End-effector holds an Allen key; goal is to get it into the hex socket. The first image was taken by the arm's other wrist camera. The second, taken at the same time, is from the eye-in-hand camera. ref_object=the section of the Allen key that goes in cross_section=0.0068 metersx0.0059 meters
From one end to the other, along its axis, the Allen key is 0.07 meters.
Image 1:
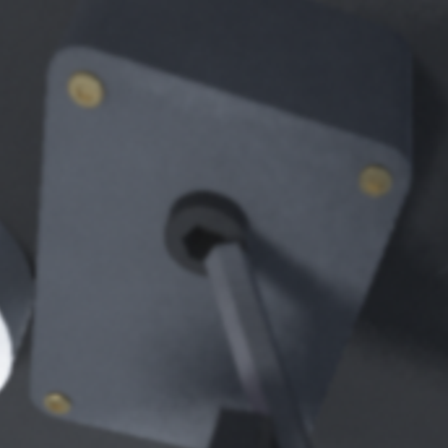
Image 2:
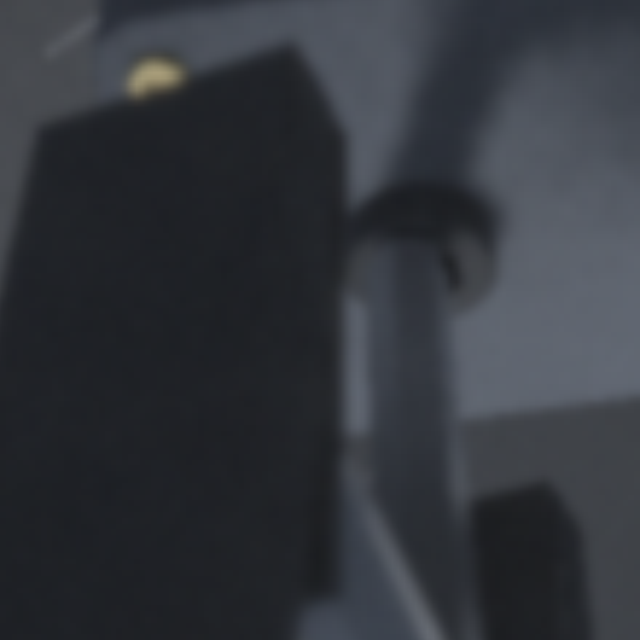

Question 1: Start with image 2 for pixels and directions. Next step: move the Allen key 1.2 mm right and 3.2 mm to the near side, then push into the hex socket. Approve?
Not yet. That move goes the wrong way. Swing the Allen key's back end 22° to the far side, pivoting on its tip. Twist it 11° clockwise, as seen from its back end. Shift the Allen key 1.2 mm right and 3.2 mm to the far side. Then push it straight in.
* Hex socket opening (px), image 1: [205, 245]
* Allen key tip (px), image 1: [225, 256]
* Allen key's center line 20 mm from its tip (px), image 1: [258, 357]
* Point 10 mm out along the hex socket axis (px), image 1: [196, 285]
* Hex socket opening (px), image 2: [421, 276]
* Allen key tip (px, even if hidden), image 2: [406, 269]
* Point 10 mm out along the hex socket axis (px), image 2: [423, 364]
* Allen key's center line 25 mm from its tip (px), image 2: [414, 408]
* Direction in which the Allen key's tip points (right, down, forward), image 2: [0.00, -0.49, 0.87]
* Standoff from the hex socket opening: 2.2 mm
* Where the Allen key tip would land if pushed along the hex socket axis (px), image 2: [406, 250]
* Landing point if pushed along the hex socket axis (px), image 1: [227, 248]
